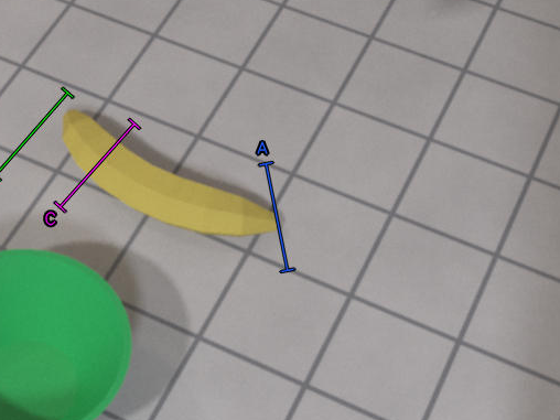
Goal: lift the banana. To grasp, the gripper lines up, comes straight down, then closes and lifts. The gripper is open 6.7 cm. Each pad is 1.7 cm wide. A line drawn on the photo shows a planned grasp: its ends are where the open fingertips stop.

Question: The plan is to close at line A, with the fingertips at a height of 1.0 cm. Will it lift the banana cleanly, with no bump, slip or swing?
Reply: No.
